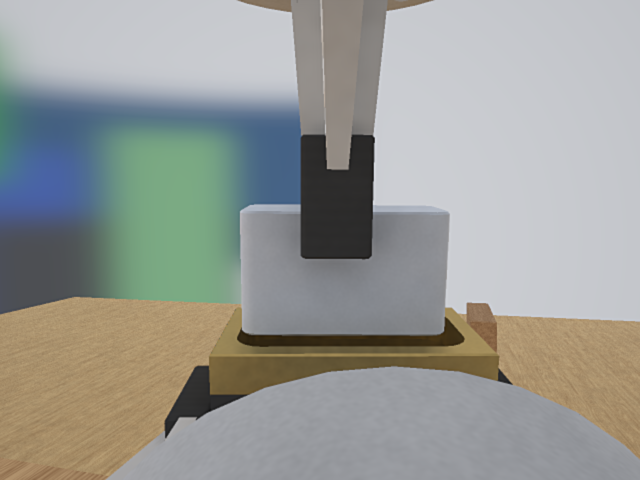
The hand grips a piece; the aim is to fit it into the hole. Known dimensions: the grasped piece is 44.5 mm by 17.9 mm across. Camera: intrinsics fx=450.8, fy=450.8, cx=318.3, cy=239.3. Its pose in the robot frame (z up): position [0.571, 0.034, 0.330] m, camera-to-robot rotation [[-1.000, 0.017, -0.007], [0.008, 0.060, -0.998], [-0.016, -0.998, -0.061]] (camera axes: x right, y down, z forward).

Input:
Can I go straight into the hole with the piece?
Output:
Yes. It's lined up and straight, so slide it straight in.
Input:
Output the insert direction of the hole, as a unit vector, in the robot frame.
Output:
[0.02, -0.10, -1.00]
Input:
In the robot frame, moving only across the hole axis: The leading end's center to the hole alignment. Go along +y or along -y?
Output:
+y
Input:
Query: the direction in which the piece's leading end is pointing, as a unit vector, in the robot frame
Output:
[0.02, -0.10, -1.00]
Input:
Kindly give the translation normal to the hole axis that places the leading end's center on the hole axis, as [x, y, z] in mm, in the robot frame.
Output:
[-1.6, 1.4, -0.2]
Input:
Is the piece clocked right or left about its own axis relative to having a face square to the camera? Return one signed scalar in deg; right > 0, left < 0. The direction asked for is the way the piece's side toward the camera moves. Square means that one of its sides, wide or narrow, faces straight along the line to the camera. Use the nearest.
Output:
4
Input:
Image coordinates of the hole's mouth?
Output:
[348, 327]
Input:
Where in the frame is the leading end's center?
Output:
[341, 322]
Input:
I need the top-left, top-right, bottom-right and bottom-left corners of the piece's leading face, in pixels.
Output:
[253, 310], [425, 311], [444, 335], [242, 335]
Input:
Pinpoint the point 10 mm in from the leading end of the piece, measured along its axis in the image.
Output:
[342, 280]
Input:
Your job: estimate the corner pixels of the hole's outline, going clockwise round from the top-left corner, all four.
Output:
[248, 311], [441, 311], [472, 346], [232, 346]
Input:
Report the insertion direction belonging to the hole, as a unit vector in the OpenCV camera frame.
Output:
[0.00, 0.99, 0.16]
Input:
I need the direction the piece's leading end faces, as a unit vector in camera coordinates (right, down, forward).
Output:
[-0.01, 0.99, 0.16]
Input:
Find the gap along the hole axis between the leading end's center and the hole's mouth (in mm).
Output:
0.7 mm
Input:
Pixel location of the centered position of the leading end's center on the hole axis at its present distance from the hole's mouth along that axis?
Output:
[348, 324]
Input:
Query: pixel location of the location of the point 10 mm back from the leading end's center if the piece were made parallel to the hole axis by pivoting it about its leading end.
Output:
[341, 280]
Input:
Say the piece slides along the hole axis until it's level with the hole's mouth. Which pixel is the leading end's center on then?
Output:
[341, 325]
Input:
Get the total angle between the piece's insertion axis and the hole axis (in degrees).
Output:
0°
